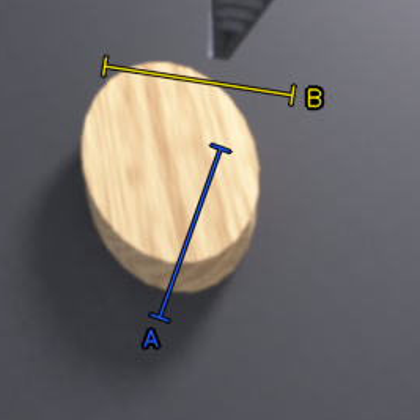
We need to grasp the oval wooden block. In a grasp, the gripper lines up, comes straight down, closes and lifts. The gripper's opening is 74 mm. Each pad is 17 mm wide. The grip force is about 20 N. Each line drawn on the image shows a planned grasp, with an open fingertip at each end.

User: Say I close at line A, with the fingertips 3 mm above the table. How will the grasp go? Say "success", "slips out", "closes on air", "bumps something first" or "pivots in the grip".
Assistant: bumps something first
